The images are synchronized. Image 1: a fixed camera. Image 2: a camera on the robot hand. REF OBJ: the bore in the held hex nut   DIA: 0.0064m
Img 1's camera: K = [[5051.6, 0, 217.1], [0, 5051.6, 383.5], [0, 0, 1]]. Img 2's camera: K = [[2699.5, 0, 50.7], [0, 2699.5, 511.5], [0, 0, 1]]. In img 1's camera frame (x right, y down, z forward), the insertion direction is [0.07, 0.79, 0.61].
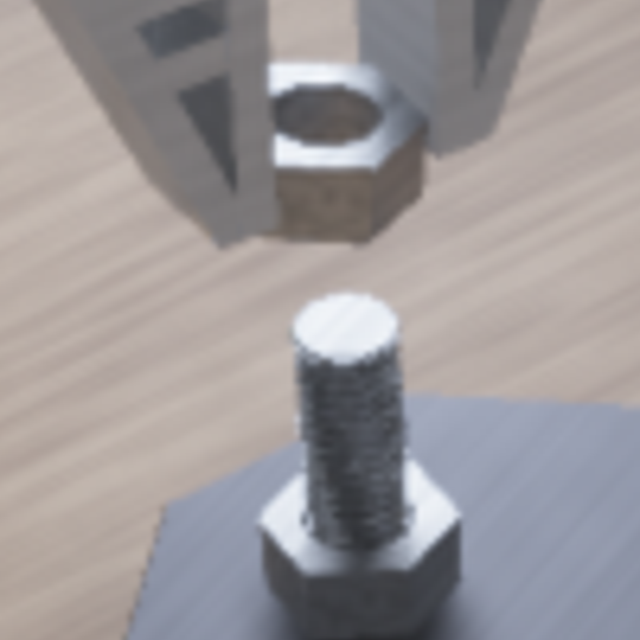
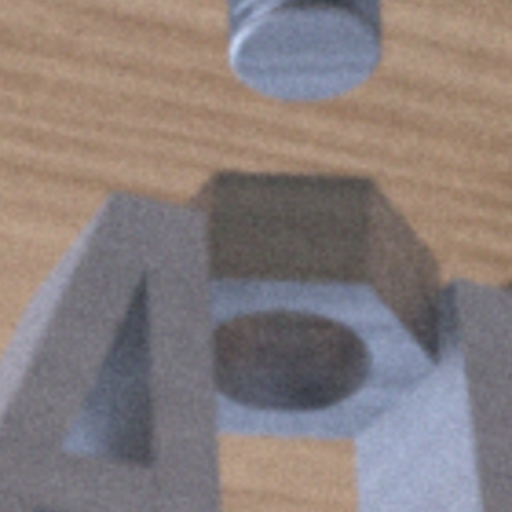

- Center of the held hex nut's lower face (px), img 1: [318, 195]
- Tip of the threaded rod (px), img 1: [345, 325]
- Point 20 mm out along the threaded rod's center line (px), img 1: [322, 16]
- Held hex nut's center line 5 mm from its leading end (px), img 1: [322, 116]
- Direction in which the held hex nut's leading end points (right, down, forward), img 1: [-0.03, 0.81, 0.59]
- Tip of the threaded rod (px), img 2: [306, 57]
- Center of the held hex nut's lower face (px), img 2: [290, 250]
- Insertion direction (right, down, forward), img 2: [0.01, -0.88, 0.47]
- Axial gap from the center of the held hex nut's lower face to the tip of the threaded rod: 7.6 mm
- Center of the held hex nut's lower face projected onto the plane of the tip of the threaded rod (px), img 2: [283, 84]
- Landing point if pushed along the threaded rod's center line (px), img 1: [327, 309]

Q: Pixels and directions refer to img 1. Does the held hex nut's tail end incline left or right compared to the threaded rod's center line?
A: Right

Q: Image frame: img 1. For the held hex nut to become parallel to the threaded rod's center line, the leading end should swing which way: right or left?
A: Right

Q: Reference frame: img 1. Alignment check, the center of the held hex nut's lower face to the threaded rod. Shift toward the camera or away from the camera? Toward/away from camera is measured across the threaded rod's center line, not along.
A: Toward

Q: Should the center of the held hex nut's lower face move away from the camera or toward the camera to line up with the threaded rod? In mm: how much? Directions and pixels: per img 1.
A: 1.6 mm toward

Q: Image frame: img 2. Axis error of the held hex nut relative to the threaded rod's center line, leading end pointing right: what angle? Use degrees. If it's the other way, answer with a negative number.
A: 4

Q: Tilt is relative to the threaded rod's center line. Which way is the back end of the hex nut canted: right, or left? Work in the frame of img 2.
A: It's canted left.
